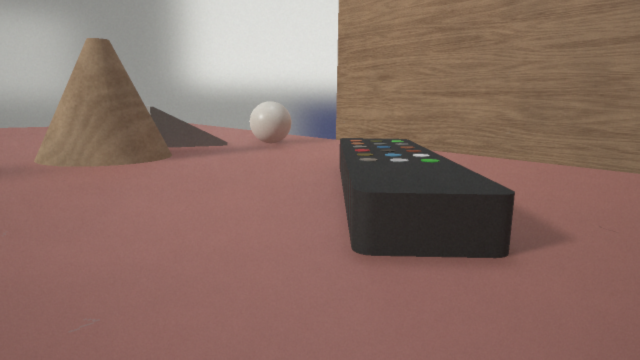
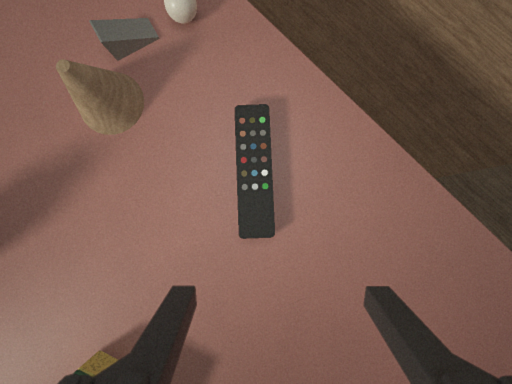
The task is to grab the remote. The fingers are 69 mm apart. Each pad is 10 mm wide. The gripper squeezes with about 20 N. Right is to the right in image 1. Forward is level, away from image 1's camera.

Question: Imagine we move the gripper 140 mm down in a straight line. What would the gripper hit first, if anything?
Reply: Nothing
